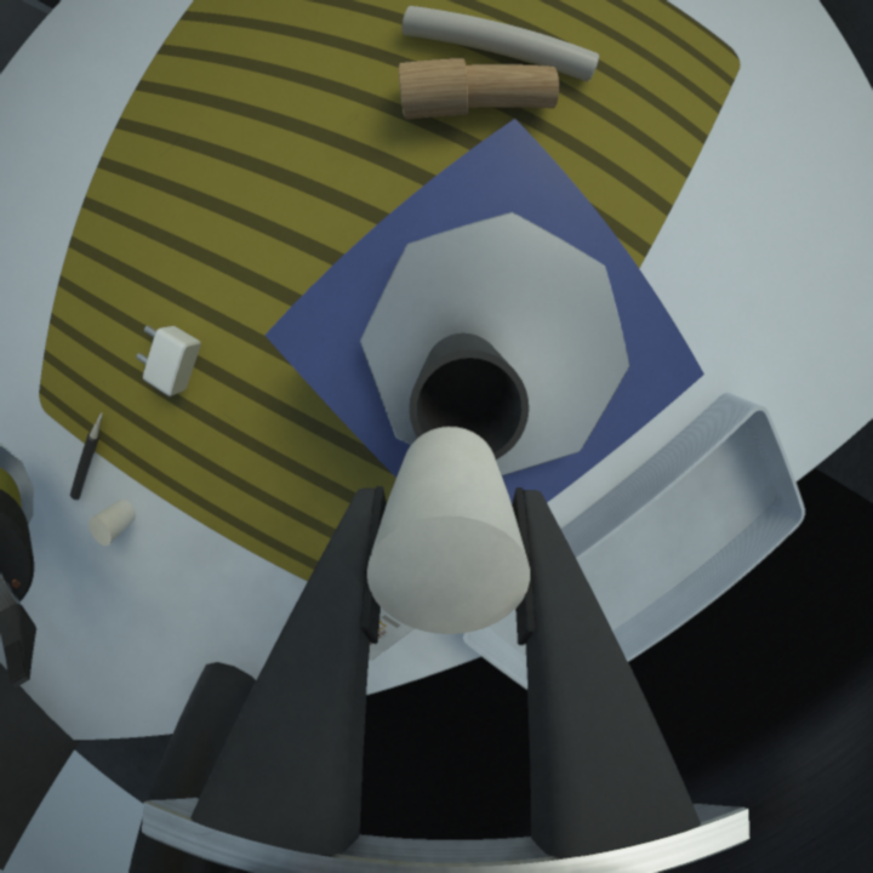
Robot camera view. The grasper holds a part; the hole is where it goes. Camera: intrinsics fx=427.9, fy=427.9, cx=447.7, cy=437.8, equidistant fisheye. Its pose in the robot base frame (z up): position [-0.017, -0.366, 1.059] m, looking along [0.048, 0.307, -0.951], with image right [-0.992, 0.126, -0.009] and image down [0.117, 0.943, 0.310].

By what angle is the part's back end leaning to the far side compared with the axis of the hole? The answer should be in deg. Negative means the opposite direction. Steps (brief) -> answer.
If it were straight, the part would be seen about 22° from end-on
It's seen about 28° from end-on
Its back end leans 28 - 22 = 6° to the far side, so its tip points to the near side
Answer: 6
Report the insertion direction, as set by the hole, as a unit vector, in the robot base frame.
[0.00, 0.00, -1.00]
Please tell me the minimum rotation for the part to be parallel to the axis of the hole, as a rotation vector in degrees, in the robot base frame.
[6, -1, 0]
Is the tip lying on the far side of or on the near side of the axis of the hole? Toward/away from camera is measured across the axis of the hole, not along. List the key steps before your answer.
Tip at (449, 469), hole at (469, 410)
Gap along the axis ≈ 3.9 mm
Pushed straight in, it lands at (449, 463)
Its miss has a component of 52.3 px to the far side
Scale that way ≈ 4.33 px/mm
Offset = 52.3 / 4.33 = 12.1 mm
Answer: Far side
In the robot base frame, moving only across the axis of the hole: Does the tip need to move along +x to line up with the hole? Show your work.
Move right ≈ 4.9 mm, along [-1.00, 0.07, 0.00]
Move to the far side ≈ -12.1 mm, along [0.07, 1.00, 0.00]
x: 4.9 × -1.0 + -12.1 × 0.07 = -5.7 mm
Answer: No
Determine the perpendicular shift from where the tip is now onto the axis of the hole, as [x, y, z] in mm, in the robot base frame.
[-5.8, -11.7, 0.0]
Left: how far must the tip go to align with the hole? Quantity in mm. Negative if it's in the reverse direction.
-4.9
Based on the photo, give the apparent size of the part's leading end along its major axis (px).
92
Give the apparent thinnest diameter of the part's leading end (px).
81
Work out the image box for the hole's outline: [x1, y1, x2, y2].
[417, 357, 521, 459]
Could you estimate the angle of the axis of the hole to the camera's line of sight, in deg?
14
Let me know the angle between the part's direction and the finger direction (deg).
25
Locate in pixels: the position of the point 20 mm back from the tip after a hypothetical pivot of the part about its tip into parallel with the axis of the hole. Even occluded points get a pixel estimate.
(449, 513)
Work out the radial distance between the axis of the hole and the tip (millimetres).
13.0
